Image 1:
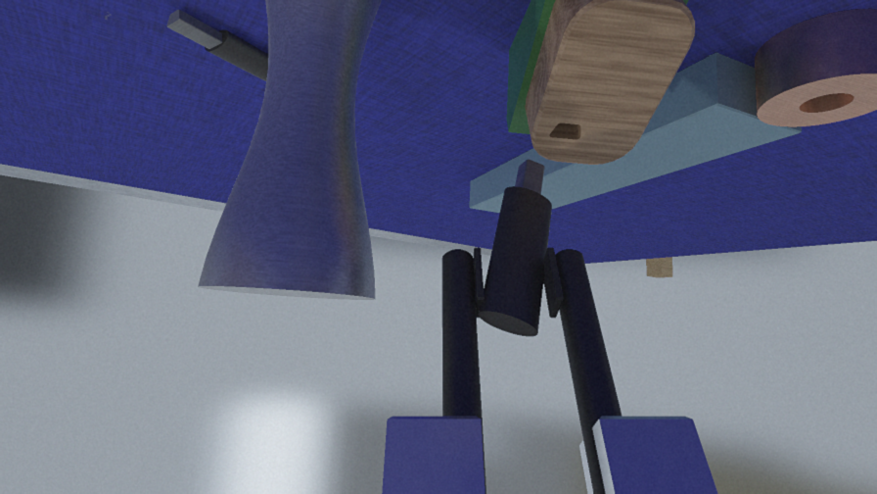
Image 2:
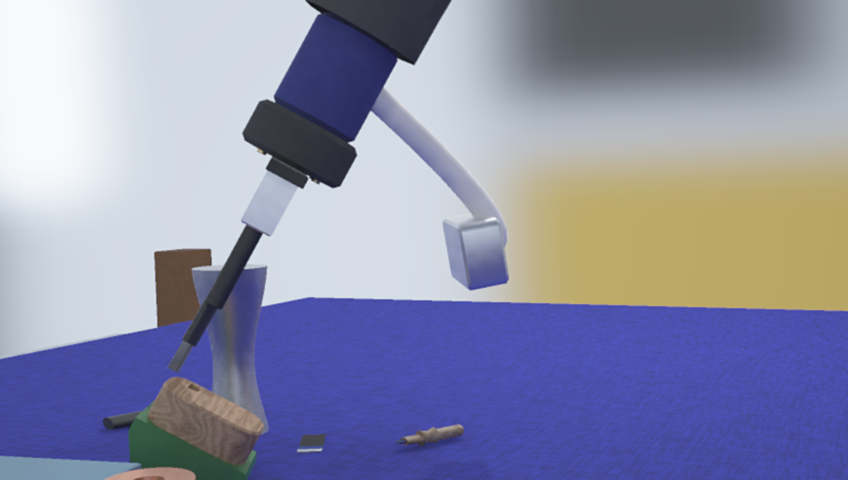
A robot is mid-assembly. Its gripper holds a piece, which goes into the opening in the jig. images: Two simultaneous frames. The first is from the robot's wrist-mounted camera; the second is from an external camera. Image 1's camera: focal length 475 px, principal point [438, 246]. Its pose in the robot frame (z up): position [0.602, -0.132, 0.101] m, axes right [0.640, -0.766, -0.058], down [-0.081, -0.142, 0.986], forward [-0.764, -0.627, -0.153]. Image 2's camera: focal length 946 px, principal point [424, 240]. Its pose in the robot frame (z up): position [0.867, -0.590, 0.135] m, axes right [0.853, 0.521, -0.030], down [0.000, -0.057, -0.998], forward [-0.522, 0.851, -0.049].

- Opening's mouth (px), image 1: [566, 131]
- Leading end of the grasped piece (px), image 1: [533, 166]
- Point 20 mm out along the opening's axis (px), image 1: [579, 175]
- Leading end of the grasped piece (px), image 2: [173, 370]
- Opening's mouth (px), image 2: [194, 388]
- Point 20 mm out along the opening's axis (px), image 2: [213, 353]
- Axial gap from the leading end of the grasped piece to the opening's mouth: 1.2 mm
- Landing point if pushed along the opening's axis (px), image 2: [172, 372]
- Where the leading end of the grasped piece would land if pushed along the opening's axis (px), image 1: [532, 164]

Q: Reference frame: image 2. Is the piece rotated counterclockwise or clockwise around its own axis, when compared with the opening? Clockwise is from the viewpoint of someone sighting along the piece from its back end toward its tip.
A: Clockwise

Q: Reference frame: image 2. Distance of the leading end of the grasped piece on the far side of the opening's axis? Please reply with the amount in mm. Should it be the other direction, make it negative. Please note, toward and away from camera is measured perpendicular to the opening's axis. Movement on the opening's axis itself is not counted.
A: 8.1

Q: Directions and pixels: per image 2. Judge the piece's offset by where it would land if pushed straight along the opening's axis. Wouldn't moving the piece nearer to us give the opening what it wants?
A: Yes

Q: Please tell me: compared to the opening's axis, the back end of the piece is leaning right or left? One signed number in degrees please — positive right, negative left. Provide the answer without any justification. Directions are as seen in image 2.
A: 1.3

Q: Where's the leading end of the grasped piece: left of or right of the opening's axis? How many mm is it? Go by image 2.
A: 13.5 mm left

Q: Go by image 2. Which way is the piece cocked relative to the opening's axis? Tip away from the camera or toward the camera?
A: Toward

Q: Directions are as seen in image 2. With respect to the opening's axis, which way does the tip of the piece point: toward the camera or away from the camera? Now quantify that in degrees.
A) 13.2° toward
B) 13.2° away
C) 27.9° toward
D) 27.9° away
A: A

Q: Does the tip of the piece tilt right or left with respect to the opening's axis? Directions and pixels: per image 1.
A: Right

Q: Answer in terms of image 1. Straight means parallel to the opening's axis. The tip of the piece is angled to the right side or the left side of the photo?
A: It is angled to the right side.
